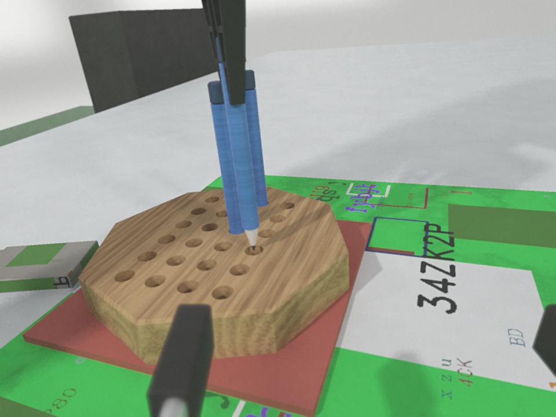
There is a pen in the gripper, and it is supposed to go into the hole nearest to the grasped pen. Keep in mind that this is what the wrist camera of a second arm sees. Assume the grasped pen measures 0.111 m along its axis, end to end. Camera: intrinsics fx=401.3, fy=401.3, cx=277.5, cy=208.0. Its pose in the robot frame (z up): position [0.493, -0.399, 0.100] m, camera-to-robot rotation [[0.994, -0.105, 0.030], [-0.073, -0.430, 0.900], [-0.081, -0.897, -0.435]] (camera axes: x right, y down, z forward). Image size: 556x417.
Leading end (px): (254, 250)
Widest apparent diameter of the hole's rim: 19 px
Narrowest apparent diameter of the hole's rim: 10 px
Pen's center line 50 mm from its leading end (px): (243, 166)
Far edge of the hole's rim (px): (253, 245)
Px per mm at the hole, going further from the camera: 0.9
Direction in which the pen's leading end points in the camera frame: [0.08, 0.89, 0.44]

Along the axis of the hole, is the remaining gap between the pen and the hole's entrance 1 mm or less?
Yes
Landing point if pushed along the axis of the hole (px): (254, 250)

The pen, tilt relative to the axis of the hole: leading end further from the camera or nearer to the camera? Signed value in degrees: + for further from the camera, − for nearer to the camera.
0

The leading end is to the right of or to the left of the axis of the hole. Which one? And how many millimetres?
0 mm

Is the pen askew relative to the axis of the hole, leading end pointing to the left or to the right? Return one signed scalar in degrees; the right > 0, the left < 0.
0

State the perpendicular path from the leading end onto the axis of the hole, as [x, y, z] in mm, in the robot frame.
[0.0, 0.2, 0.0]

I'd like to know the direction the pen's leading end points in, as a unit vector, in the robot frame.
[0.00, 0.01, -1.00]

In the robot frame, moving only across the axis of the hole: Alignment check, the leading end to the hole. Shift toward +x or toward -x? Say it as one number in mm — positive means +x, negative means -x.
0

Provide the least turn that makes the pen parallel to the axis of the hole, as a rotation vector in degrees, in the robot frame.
[0, 0, 0]

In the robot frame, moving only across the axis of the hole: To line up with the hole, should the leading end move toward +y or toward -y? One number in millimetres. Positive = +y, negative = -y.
0
